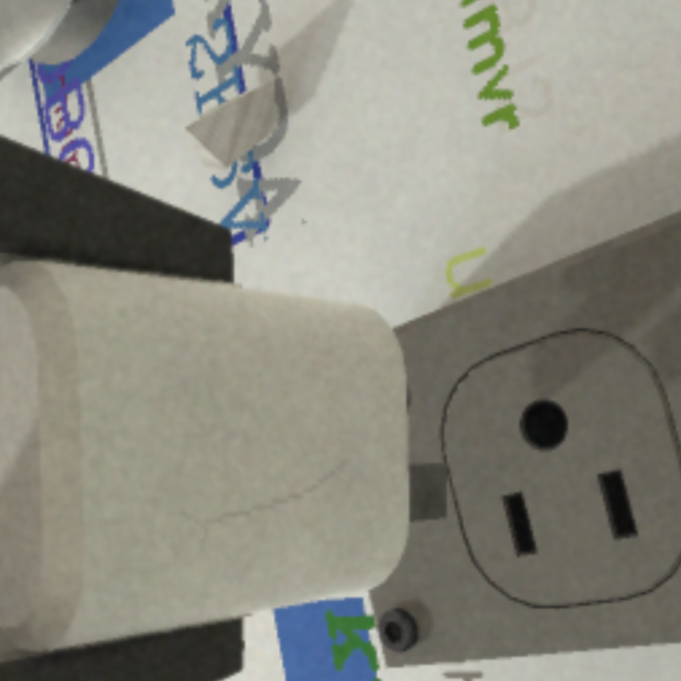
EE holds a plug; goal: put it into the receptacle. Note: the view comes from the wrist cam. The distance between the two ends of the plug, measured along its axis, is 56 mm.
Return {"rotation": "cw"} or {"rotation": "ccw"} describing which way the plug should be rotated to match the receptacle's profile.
{"rotation": "ccw"}
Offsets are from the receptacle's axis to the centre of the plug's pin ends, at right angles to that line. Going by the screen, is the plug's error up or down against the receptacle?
The error is up on the screen.
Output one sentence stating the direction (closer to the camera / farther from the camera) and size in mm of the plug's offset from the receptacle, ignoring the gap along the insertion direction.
The plug is 13.2 mm farther from the camera.
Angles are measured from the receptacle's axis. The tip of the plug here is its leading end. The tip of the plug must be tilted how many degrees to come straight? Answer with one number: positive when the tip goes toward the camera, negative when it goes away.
-3°
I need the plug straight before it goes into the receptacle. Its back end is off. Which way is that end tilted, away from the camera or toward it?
Away from the camera.
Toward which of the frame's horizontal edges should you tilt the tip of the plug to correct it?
Toward the top edge
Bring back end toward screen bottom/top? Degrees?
Toward screen bottom, 5°
